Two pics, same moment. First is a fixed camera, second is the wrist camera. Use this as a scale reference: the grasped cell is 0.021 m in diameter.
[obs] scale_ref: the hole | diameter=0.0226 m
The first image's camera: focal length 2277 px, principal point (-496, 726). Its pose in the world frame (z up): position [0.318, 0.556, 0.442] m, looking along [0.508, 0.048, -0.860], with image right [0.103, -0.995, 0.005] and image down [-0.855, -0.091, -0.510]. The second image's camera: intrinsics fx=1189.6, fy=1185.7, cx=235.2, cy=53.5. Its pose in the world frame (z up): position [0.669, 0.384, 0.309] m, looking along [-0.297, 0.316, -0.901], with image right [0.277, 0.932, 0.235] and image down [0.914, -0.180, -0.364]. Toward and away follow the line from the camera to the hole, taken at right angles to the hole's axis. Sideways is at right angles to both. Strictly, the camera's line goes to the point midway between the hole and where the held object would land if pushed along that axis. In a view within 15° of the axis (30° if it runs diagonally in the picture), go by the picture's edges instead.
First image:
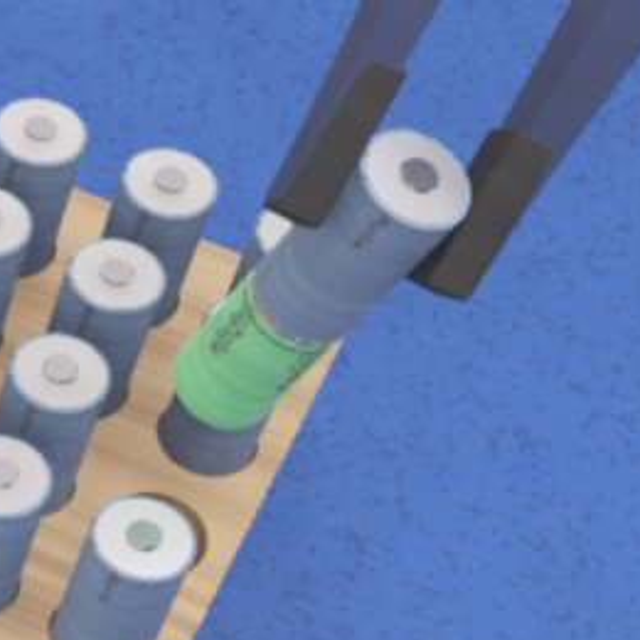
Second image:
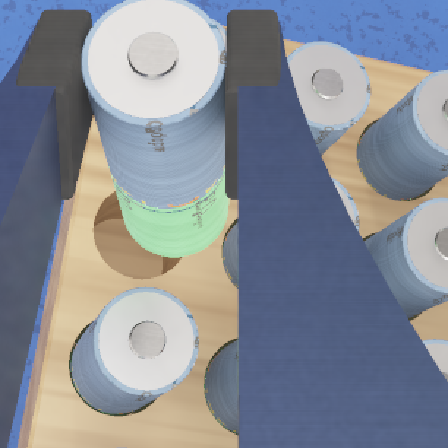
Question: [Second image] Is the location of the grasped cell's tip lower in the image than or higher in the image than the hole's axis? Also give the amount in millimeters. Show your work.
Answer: Tip at (175, 206), hole at (141, 230)
Gap along the axis ≈ 44.6 mm
Pushed straight in, it lands at (139, 253)
Its miss has a component of 23.2 px down in the image
Scale that way ≈ 4.24 px/mm
Offset = 23.2 / 4.24 = 5.5 mm
Final answer: 5.5 mm lower
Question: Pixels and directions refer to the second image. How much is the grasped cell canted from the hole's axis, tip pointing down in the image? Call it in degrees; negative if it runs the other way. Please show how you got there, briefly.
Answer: Tip at (175, 206)
50 mm back along its center line: (161, 110)
If it were straight, that would be at (235, 128)
The difference has a component of 15.5 px up in the image
At about 5.93 px/mm, that's 15.5 / 5.93 = 2.6 mm
Its top leans asin(2.6 / 50) = 3° that way, so its tip points down in the image
Final answer: 3
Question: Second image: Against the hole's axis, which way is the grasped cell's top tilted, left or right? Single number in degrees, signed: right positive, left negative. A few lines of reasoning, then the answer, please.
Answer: Tip at (175, 206)
50 mm back along its center line: (161, 110)
If it were straight, that would be at (235, 128)
The difference has a component of 72.4 px left
At about 6.16 px/mm, that's 72.4 / 6.16 = 11.8 mm
Its top leans asin(11.8 / 50) = 14° that way, so its tip points right
Final answer: -14
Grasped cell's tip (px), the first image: (220, 384)
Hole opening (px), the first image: (155, 534)
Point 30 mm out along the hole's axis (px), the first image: (192, 448)
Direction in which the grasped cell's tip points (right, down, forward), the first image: [-0.20, 0.38, 0.90]
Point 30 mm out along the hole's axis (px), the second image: (164, 198)
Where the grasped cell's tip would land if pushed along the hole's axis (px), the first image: (163, 515)
